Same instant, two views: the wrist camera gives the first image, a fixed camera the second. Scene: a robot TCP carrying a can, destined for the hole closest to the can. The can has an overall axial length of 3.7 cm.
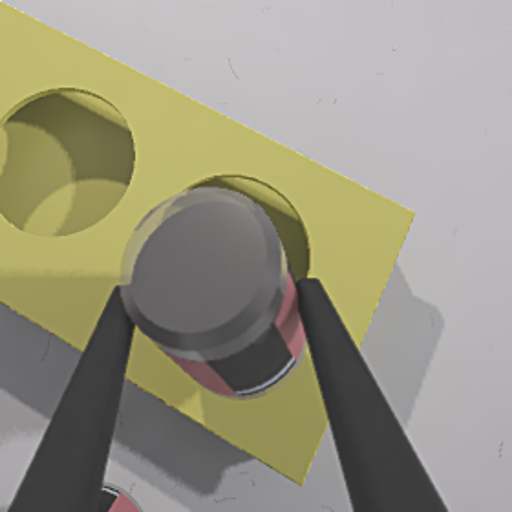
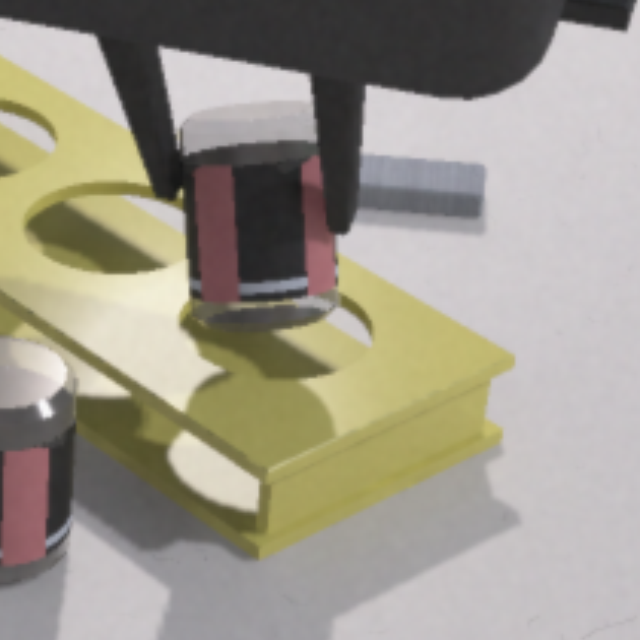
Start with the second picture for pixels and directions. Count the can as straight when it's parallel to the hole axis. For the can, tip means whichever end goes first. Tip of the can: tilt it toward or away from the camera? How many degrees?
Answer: Away, 20°
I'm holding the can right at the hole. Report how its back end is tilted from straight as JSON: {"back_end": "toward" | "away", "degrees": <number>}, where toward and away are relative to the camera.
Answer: {"back_end": "away", "degrees": 20}
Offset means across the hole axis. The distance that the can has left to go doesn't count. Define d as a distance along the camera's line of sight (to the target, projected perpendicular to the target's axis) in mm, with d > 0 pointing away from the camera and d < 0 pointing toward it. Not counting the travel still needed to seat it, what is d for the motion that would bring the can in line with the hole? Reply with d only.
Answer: 15.9
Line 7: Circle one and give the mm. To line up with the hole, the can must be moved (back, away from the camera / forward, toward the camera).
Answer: Back, away from the camera, 15.9 mm
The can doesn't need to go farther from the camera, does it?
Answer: Yes, it does.
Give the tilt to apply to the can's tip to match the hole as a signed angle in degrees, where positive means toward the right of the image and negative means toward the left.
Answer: -9°
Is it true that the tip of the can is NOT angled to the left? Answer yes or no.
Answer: yes
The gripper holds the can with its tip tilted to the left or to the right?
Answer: The tip is tilted to the right.
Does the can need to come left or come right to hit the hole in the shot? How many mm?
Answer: Right, 2.0 mm
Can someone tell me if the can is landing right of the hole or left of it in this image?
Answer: It's landing left of it.
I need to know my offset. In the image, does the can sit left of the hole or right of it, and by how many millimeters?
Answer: Left of it, 2.0 mm
